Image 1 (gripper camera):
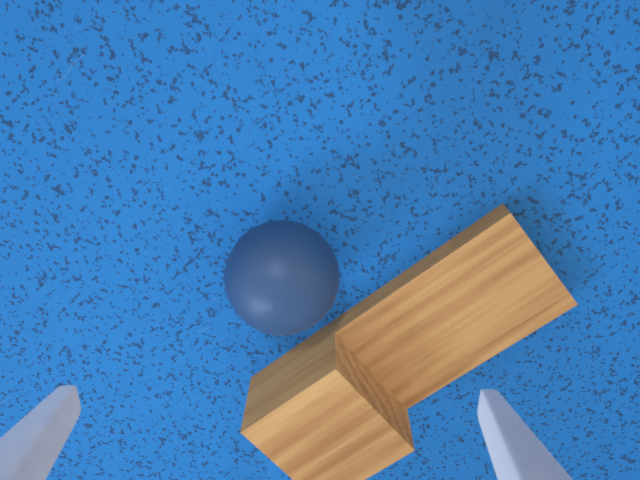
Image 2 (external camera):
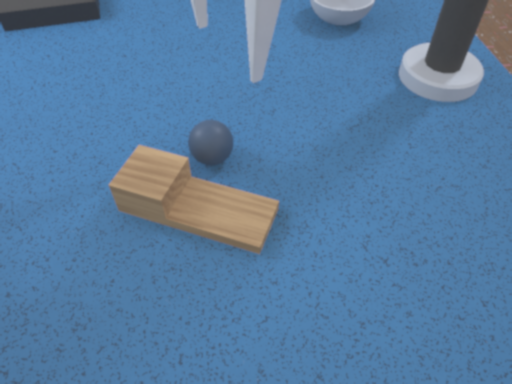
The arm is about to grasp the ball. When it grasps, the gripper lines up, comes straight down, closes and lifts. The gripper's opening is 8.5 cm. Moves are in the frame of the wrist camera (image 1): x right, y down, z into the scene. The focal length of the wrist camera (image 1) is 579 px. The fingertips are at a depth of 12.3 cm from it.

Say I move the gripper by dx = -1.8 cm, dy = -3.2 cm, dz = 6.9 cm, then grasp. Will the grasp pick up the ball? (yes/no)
no
